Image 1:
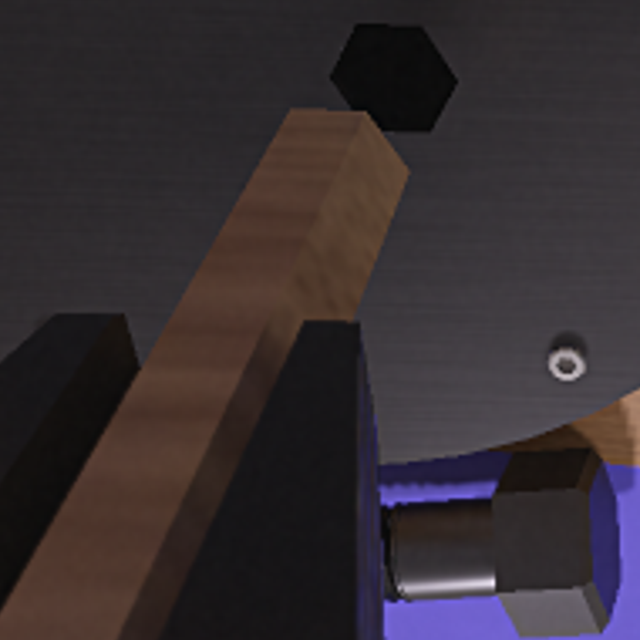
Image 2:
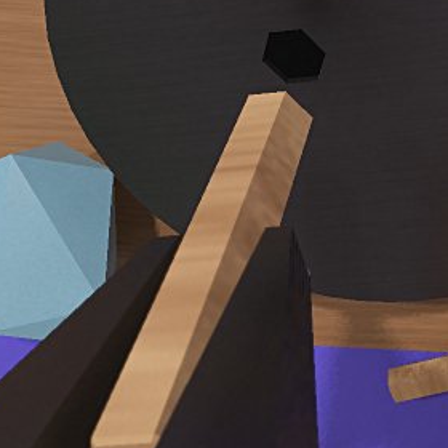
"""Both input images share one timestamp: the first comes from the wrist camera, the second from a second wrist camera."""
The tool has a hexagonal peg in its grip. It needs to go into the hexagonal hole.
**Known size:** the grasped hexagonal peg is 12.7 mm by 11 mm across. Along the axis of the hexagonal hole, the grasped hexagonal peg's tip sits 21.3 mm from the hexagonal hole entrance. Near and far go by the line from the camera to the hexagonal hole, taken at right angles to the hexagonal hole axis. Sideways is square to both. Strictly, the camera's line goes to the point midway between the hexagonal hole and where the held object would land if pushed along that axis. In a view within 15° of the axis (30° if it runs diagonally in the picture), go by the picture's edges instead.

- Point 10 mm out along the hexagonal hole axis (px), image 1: (373, 117)
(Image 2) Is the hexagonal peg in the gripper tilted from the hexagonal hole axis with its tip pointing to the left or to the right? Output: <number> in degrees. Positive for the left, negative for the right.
-1.8
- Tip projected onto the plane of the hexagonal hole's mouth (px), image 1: (386, 79)
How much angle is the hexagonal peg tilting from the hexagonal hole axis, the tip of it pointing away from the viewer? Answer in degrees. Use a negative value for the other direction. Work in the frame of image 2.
3.1
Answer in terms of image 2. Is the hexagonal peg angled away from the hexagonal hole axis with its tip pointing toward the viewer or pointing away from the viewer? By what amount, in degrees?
Away, 3.1 degrees
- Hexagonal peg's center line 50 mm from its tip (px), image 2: (195, 337)
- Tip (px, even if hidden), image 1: (338, 165)
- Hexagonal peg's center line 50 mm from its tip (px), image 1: (150, 559)
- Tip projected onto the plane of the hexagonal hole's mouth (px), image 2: (297, 56)
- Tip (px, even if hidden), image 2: (277, 119)
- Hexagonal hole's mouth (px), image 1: (393, 79)
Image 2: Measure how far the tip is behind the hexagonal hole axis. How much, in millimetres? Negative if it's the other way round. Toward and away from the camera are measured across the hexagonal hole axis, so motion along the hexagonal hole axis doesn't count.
-0.4
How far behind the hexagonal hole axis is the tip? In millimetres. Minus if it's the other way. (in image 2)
-0.4
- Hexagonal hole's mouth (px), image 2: (293, 57)
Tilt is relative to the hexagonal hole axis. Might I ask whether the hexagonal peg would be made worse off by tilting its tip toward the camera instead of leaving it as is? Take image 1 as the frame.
Yes
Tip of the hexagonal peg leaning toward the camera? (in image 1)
Yes
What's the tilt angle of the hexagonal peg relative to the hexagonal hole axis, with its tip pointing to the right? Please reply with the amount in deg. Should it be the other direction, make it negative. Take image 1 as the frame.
-1.7
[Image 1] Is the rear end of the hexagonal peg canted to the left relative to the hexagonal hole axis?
No
